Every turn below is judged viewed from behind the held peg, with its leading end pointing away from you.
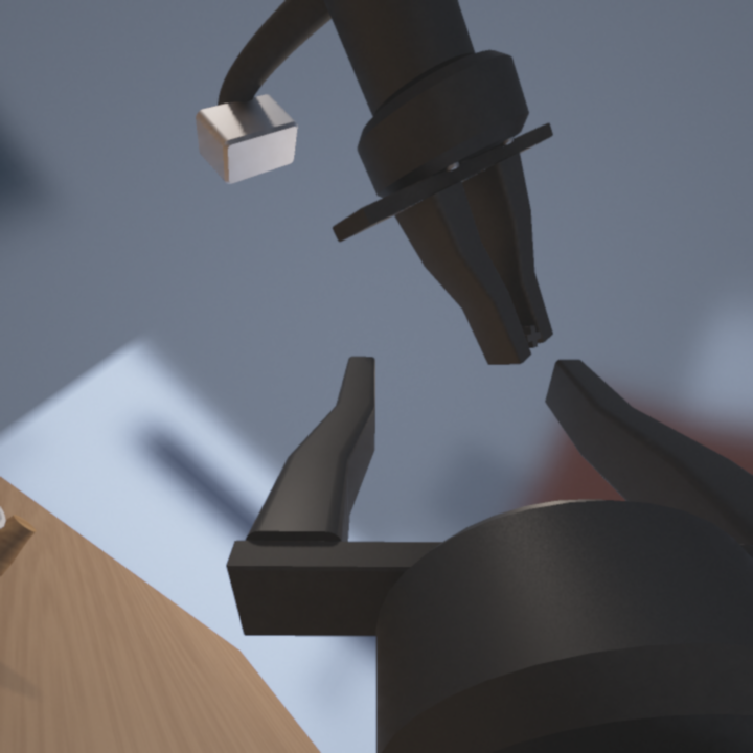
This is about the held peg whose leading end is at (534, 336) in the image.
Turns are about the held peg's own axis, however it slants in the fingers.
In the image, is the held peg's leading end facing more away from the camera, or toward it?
toward
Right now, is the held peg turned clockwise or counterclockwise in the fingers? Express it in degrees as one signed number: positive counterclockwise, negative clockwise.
17
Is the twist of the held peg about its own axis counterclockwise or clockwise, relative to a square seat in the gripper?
counterclockwise
